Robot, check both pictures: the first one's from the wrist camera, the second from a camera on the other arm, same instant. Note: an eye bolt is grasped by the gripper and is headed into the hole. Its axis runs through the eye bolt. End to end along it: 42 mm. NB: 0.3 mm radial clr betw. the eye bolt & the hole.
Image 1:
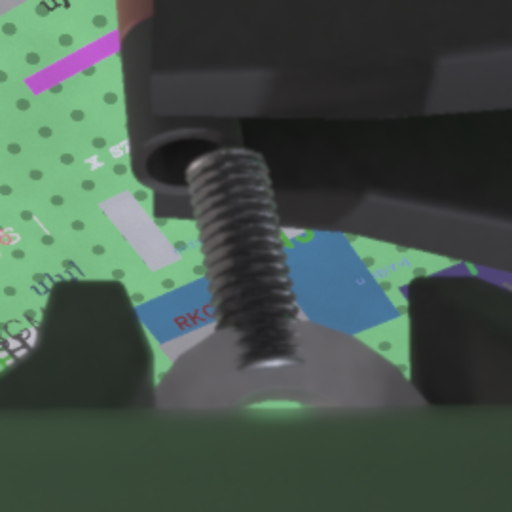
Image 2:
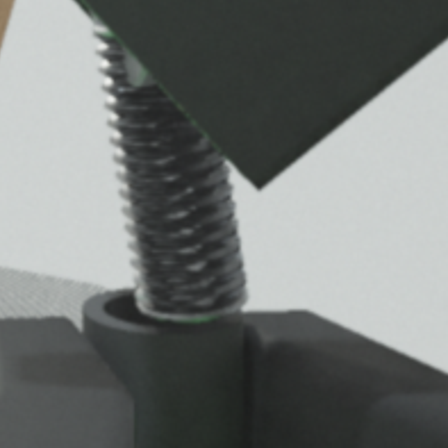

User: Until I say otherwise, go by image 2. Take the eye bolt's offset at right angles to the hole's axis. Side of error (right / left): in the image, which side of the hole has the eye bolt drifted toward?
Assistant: Right

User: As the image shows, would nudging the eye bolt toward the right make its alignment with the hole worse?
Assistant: Yes

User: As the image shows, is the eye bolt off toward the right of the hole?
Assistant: Yes

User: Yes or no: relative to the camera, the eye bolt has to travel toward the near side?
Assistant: No

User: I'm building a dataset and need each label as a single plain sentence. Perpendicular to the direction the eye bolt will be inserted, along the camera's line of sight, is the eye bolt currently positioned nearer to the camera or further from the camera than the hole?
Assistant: It is positioned nearer to the camera.

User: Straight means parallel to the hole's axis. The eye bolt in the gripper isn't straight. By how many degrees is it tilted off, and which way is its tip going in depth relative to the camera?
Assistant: 6°, tip away from the camera

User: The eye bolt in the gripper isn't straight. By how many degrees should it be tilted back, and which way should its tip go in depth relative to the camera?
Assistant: 6°, tip toward the camera

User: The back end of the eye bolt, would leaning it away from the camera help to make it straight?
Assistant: Yes

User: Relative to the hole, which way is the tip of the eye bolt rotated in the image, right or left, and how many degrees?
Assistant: Right, 8 degrees
